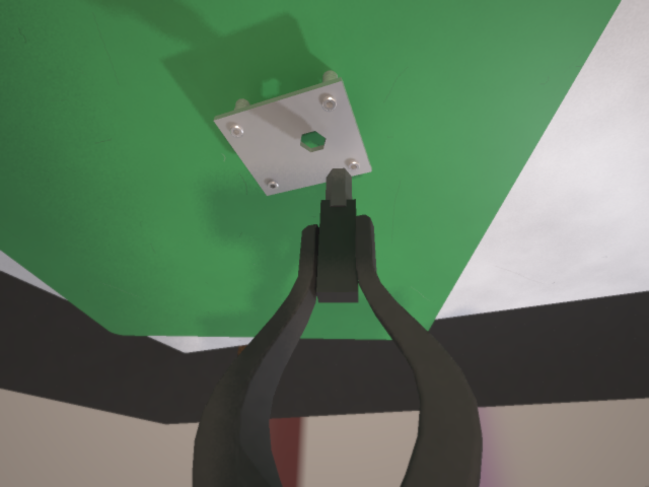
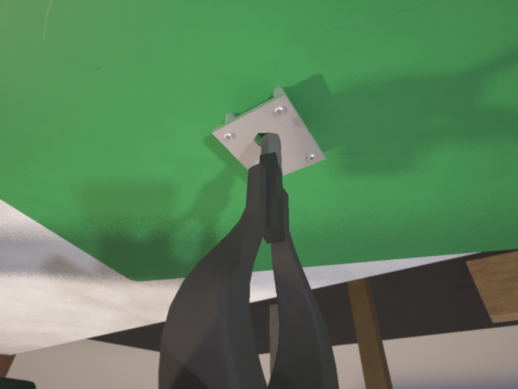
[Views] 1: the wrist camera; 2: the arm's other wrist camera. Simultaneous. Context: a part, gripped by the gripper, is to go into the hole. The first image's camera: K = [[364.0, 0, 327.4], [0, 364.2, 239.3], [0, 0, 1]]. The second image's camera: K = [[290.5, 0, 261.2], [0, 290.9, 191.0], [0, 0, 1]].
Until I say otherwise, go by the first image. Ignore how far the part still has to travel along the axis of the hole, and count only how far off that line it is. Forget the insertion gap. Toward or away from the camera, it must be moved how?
Toward the camera
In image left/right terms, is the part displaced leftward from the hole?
No
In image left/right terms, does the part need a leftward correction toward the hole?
Yes
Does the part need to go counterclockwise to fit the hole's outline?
Yes
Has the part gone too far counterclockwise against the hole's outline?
No
